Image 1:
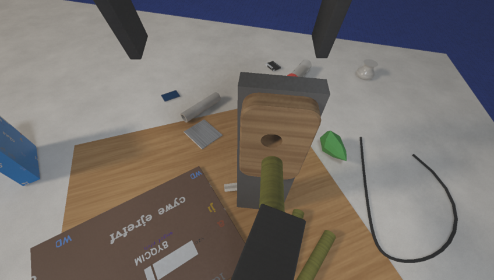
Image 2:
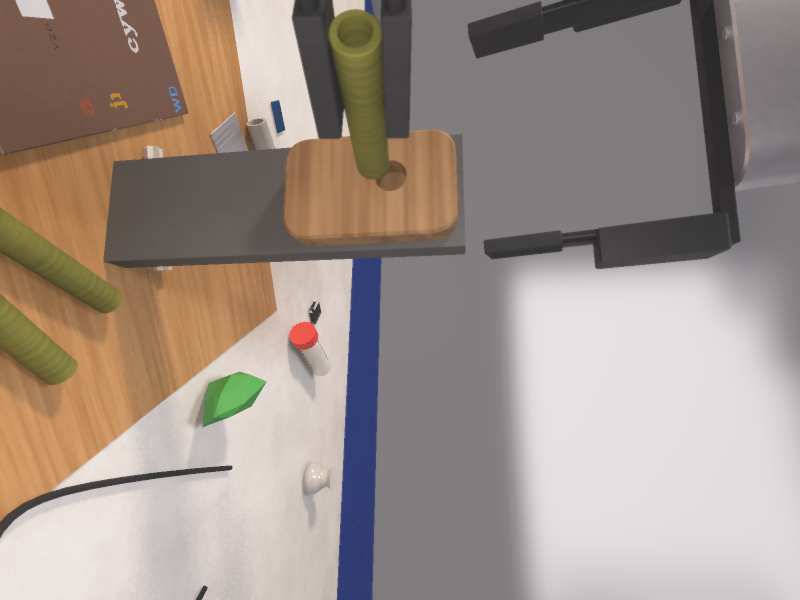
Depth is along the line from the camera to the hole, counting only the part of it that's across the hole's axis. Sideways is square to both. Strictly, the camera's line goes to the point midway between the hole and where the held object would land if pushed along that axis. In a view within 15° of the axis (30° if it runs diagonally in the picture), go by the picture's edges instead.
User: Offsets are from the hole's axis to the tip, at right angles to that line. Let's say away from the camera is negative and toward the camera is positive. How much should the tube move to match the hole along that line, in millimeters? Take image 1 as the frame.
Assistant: +4.8 mm
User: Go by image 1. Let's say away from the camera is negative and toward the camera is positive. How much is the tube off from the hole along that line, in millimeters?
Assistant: -4.8 mm
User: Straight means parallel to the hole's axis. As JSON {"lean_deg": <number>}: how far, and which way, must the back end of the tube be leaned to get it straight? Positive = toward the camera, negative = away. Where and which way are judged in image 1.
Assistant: {"lean_deg": -8}
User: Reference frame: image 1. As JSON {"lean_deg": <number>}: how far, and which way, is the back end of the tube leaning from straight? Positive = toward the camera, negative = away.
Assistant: {"lean_deg": 8}
